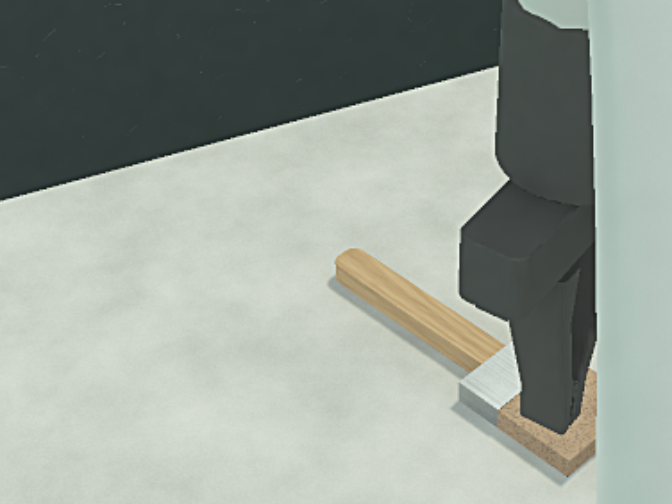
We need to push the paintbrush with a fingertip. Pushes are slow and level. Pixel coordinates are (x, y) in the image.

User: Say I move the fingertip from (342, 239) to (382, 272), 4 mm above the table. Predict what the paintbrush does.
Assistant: It slides along with almost no turn.
